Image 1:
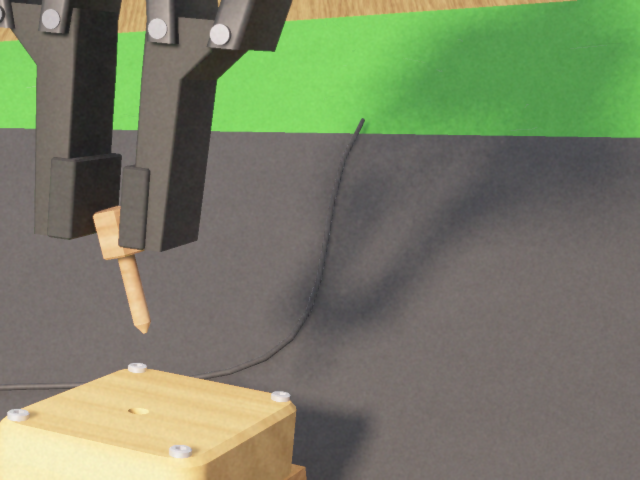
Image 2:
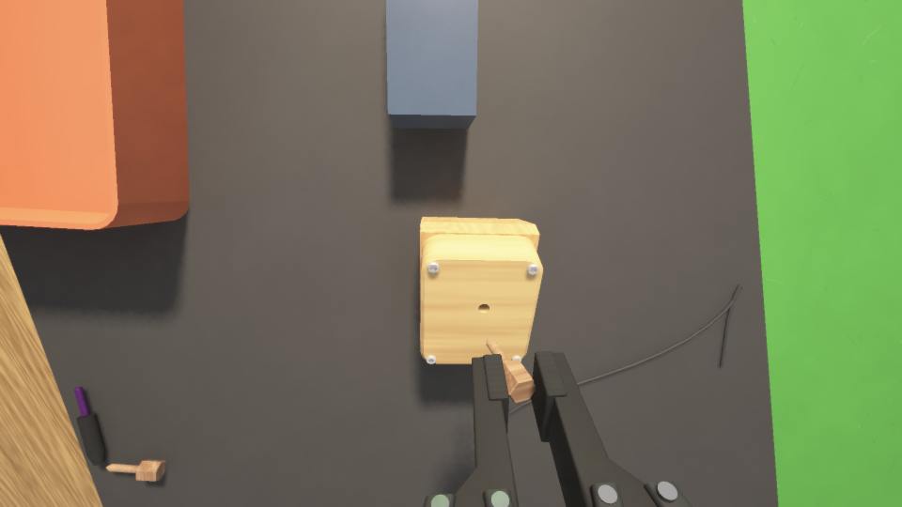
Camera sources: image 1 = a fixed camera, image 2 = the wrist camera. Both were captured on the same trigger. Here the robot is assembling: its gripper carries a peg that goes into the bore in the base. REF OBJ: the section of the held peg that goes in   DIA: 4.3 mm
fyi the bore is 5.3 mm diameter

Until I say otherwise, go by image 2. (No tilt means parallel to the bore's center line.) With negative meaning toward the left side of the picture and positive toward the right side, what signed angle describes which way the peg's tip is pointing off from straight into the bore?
-18°

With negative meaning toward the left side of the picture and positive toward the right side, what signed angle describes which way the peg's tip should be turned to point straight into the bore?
+18°

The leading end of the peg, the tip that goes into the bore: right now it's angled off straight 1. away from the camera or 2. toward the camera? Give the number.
1
